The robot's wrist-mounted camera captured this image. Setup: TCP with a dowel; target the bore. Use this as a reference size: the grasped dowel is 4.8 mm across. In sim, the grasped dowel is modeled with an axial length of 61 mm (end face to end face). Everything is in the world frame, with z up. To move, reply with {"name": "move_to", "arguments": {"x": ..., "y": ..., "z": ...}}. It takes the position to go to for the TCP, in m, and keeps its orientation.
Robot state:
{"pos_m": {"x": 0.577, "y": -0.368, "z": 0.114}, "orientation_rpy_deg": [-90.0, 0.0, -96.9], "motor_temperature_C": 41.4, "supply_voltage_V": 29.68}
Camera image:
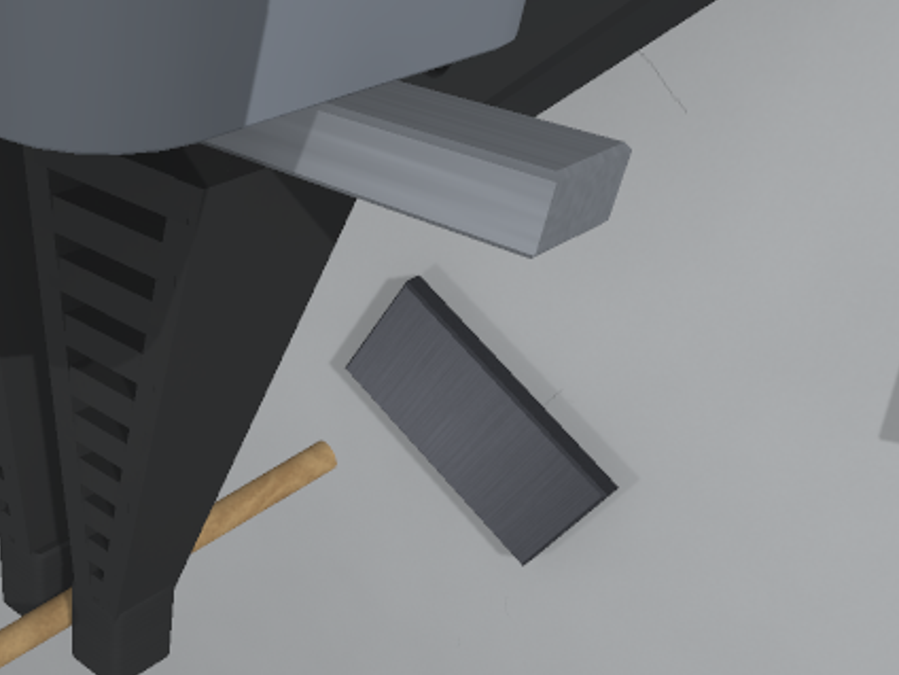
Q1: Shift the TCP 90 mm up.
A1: {"name": "move_to", "arguments": {"x": 0.577, "y": -0.368, "z": 0.204}}
